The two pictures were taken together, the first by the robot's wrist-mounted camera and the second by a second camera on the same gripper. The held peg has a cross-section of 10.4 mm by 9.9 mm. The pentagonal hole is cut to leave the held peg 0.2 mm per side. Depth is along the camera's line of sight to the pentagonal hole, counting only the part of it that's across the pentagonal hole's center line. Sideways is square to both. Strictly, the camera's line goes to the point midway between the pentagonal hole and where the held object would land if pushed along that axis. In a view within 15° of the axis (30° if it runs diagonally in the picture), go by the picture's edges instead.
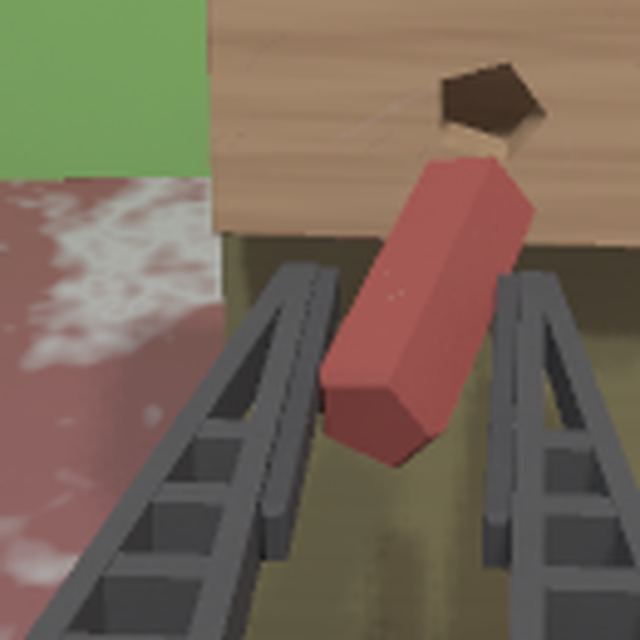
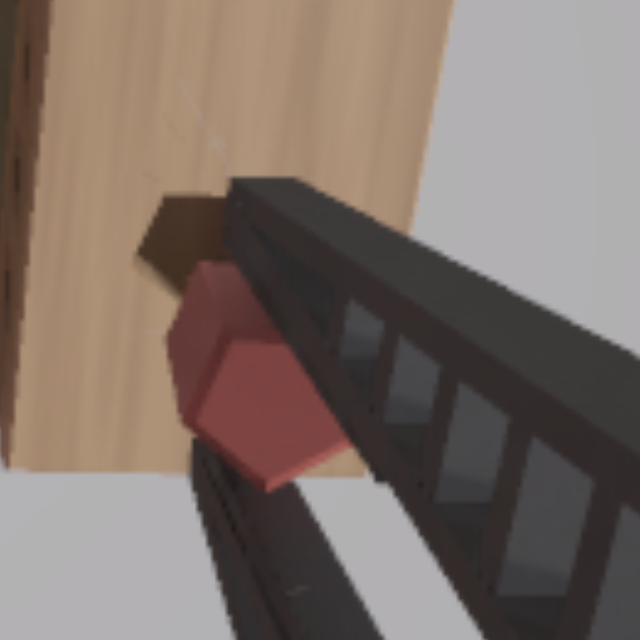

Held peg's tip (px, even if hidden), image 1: (478, 193)
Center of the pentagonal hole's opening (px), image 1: (488, 113)
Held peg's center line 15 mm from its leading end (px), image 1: (422, 313)
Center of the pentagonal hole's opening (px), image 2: (198, 247)
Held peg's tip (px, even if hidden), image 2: (237, 321)
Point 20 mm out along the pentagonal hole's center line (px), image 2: (268, 362)
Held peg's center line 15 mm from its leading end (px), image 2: (256, 364)
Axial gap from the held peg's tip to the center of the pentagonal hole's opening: 14.3 mm
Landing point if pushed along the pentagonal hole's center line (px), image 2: (190, 243)
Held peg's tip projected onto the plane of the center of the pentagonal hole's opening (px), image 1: (484, 120)
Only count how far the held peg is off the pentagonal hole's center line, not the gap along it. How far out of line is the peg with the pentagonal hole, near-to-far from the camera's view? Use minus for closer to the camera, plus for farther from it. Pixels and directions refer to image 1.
+0.7 mm
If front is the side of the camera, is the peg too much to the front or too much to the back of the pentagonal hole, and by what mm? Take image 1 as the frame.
Too much to the back, 0.7 mm.
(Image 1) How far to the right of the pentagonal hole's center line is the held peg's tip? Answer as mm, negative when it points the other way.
-0.3
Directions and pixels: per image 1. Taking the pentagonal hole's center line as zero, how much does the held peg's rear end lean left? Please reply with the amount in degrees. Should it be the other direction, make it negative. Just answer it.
14
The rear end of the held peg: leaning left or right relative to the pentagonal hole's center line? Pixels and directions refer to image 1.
Left
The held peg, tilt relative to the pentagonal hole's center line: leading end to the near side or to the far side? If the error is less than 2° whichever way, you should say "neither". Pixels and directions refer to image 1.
Near side
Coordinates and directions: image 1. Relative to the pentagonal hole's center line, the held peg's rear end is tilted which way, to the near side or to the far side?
Far side
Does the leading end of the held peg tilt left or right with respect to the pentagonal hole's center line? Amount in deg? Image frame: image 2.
2° right
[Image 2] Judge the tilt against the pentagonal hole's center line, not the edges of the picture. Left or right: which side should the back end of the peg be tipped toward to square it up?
Right
